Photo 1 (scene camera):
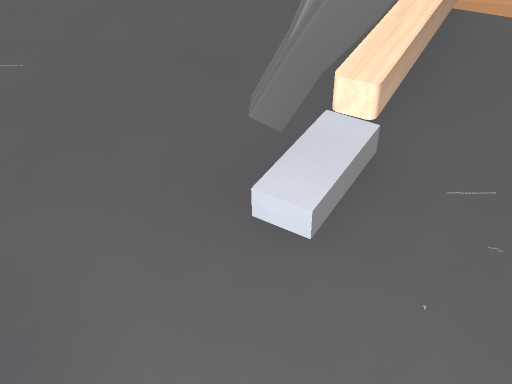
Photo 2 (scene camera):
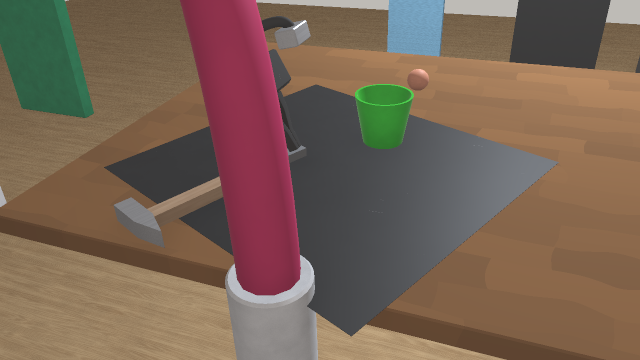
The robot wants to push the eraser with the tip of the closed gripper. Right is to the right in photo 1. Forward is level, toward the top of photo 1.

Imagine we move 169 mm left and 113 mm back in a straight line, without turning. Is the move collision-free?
No.
